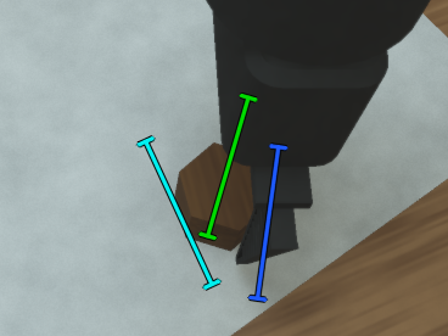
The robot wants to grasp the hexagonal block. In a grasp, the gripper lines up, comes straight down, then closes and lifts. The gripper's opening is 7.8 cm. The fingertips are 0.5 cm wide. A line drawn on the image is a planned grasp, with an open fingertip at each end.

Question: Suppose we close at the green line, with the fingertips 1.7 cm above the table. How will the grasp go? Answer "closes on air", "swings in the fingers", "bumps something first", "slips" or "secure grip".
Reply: secure grip
